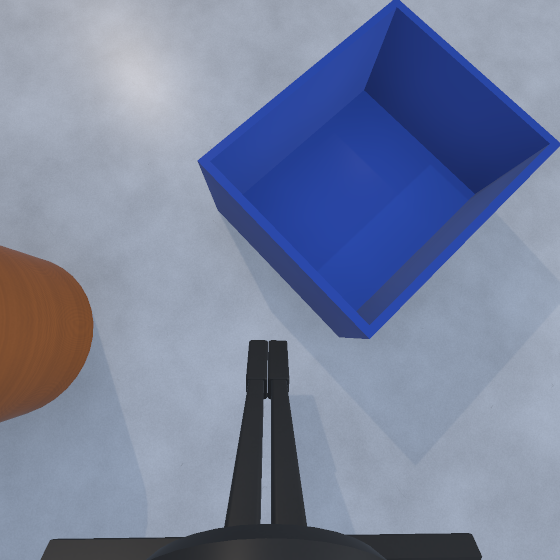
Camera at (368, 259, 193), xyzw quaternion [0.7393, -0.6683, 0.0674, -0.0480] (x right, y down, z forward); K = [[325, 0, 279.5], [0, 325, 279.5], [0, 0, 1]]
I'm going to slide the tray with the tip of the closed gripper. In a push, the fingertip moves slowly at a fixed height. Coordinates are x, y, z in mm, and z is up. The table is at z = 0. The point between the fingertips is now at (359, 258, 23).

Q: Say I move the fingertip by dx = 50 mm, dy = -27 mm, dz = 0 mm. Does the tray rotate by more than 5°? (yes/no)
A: no

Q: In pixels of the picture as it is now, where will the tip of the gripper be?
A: (327, 260)
